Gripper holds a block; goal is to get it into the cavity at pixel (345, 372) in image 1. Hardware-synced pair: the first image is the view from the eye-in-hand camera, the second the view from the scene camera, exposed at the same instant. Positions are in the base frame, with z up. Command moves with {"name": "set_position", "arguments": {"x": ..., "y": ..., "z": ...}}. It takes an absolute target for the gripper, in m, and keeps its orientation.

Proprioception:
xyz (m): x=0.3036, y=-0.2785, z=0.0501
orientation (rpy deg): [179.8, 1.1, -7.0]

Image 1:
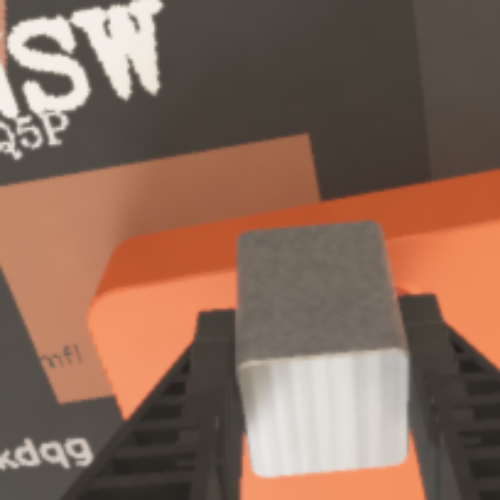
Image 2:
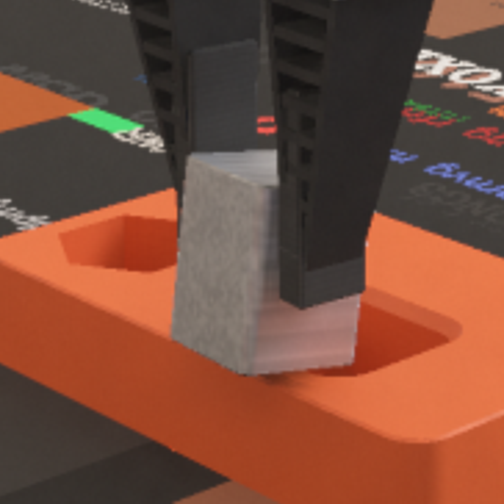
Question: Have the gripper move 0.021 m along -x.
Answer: {"name": "set_position", "arguments": {"x": 0.2826, "y": -0.2785, "z": 0.0501}}

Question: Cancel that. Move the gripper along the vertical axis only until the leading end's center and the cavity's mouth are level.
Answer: {"name": "set_position", "arguments": {"x": 0.3036, "y": -0.2785, "z": 0.0482}}
